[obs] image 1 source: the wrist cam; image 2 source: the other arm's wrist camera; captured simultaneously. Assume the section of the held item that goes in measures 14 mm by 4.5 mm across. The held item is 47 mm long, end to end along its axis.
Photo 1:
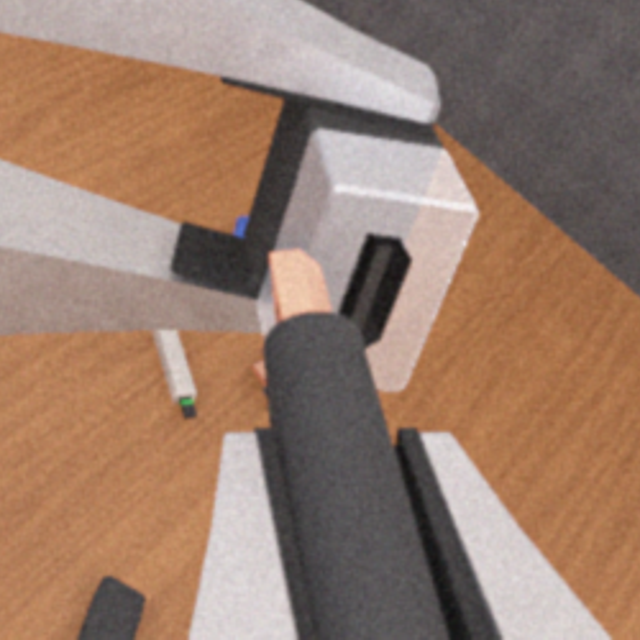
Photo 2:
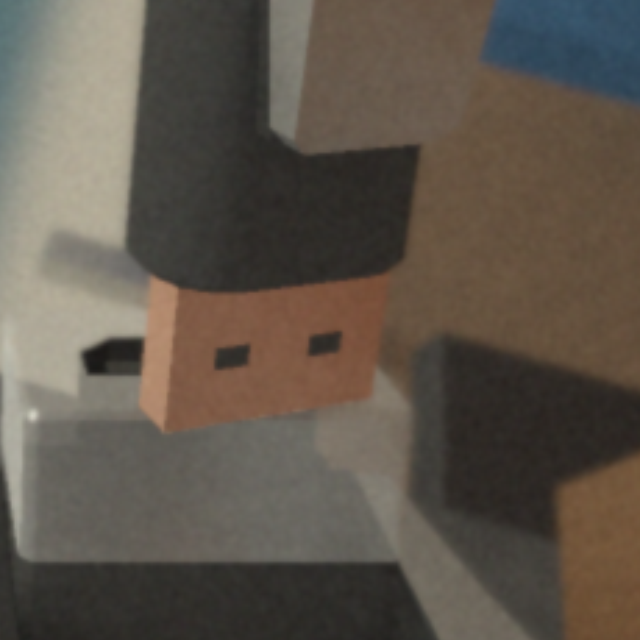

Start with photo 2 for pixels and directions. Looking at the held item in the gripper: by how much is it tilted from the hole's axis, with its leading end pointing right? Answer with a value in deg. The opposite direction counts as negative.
-2
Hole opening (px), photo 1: (370, 297)
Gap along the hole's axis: 1.0 mm
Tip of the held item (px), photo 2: (247, 398)
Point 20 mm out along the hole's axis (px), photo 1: (428, 466)
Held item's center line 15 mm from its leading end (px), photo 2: (275, 156)
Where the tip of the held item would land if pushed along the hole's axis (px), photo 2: (246, 414)

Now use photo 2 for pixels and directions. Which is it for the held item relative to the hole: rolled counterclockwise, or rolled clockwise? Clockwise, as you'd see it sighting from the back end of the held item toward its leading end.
Counterclockwise

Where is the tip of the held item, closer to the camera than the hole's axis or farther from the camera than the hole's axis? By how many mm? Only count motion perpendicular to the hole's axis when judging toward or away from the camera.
Closer, 6.3 mm
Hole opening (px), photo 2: (193, 355)
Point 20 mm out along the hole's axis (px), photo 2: (212, 57)
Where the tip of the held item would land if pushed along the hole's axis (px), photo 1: (295, 297)
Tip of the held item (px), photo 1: (297, 305)
